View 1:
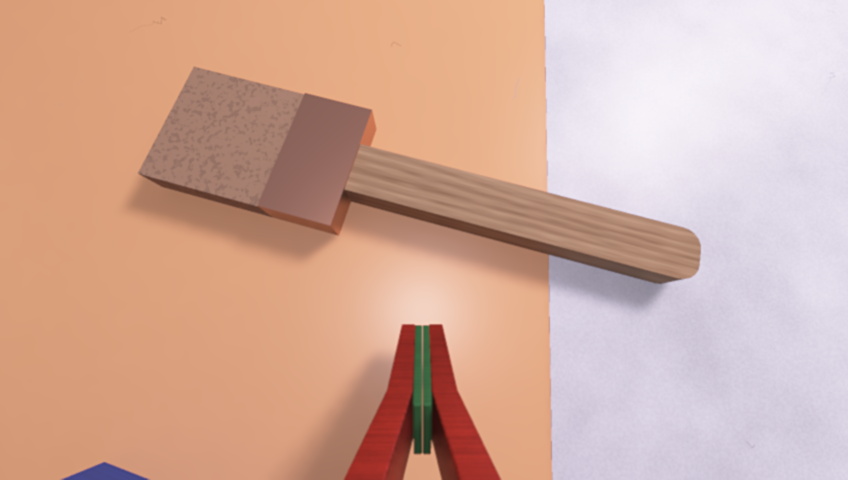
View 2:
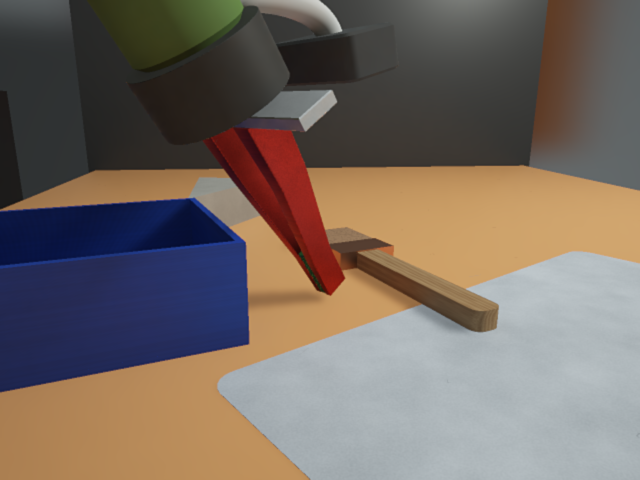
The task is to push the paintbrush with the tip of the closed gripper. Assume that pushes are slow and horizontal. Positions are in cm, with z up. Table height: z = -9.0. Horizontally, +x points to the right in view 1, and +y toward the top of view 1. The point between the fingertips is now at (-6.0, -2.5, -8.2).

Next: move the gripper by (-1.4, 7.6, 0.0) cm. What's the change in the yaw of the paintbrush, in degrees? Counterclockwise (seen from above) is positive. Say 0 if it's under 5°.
22

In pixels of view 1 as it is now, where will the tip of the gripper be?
(383, 132)

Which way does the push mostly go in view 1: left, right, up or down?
up
